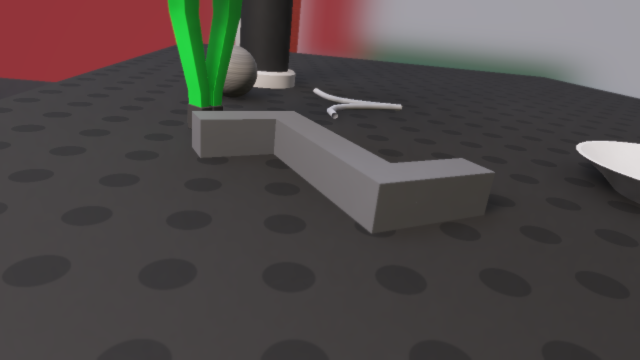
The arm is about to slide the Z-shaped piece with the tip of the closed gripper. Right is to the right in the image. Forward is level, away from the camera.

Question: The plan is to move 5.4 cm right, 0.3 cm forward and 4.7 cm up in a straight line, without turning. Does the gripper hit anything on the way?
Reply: No.
